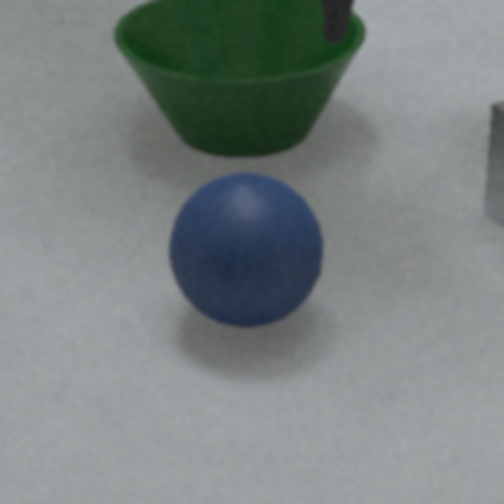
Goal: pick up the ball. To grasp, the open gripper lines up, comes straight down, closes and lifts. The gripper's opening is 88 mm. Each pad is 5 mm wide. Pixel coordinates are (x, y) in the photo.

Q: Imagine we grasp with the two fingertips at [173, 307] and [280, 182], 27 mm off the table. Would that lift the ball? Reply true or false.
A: true
